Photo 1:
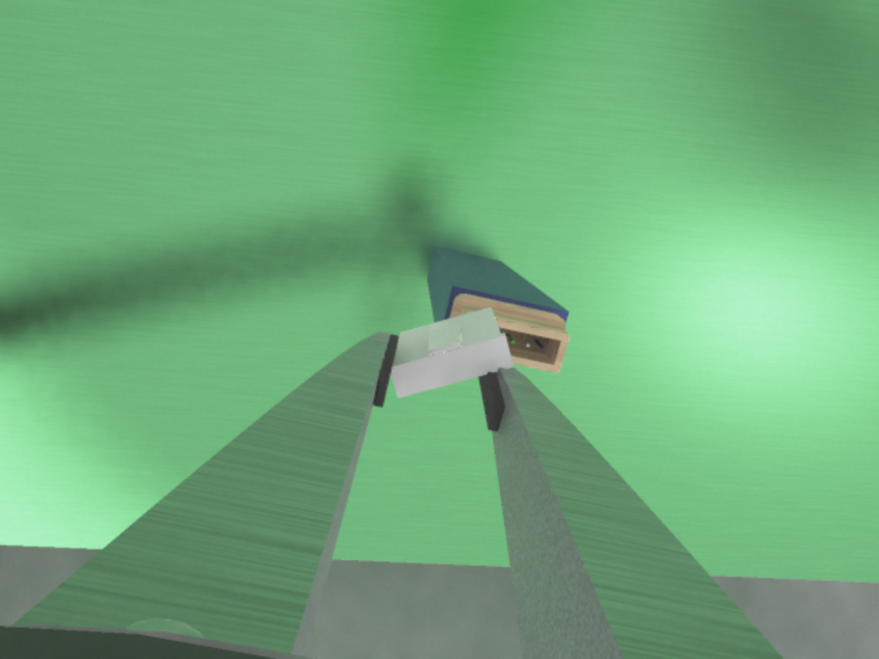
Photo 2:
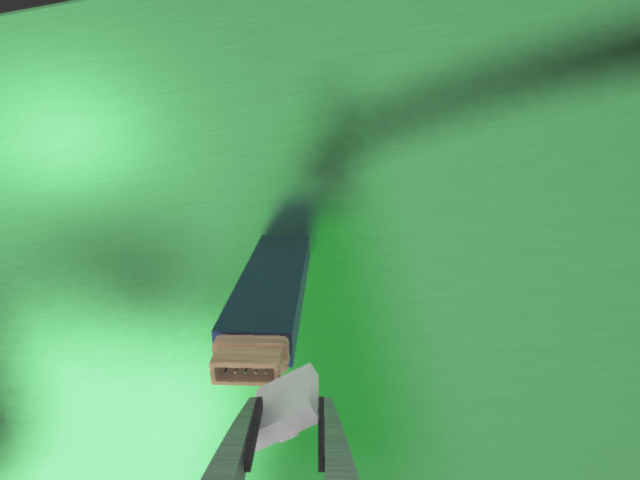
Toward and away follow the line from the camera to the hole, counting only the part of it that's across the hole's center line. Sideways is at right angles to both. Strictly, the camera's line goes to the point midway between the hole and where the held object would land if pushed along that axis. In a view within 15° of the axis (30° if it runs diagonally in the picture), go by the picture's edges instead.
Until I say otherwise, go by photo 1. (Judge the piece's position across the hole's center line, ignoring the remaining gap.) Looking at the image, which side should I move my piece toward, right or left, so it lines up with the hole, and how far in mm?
Right, 14 mm
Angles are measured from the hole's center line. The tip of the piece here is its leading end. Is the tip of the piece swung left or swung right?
It's swung right.
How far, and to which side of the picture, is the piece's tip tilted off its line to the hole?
4° to the right
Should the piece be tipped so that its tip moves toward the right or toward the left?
Its tip should move toward the left.
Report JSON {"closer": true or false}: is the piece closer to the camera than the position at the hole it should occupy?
{"closer": true}
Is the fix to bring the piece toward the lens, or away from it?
Away from the lens, 11 mm.
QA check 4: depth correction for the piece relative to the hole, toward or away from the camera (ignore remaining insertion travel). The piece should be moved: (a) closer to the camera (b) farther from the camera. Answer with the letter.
b
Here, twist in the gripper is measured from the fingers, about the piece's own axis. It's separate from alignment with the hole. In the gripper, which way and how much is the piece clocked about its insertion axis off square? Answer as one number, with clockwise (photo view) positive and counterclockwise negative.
-29°
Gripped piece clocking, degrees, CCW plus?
+29°
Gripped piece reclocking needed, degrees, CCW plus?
-29°
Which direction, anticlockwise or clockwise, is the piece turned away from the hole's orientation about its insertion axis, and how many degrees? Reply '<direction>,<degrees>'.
anticlockwise,29
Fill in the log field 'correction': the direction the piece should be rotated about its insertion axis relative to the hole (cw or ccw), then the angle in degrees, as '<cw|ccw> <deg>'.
cw 29
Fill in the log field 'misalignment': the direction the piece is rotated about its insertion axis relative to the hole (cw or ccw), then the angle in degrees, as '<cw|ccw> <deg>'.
ccw 29
